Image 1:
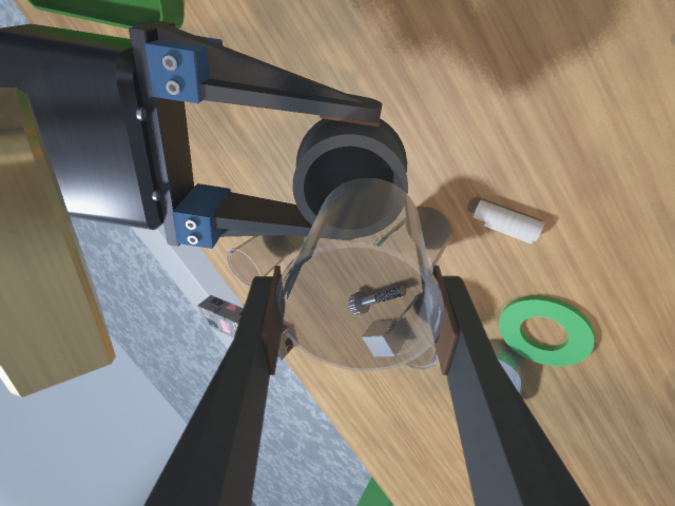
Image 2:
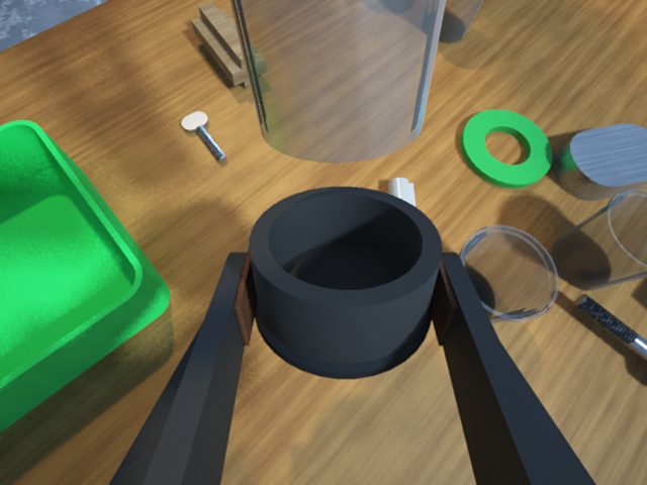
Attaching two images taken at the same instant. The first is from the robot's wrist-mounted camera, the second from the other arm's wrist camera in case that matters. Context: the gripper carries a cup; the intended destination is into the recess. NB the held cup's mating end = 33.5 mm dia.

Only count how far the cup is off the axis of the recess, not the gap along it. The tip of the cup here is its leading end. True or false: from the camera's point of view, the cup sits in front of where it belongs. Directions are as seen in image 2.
False
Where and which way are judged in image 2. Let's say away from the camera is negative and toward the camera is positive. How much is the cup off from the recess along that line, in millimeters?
-6.7 mm
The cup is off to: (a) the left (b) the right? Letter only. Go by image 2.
a
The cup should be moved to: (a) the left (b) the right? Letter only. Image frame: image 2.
b
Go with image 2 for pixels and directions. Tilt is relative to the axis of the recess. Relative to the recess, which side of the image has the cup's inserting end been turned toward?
Right
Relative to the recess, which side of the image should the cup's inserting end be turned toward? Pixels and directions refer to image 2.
Left
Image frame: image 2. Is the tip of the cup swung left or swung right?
It's swung right.
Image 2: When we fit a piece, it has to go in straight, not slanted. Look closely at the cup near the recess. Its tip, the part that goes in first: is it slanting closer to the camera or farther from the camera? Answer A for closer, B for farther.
B
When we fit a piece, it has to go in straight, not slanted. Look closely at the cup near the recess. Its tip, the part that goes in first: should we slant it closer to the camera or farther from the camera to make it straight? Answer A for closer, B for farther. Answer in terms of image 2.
A
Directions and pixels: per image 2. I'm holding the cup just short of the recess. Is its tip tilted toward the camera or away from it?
Away from the camera.
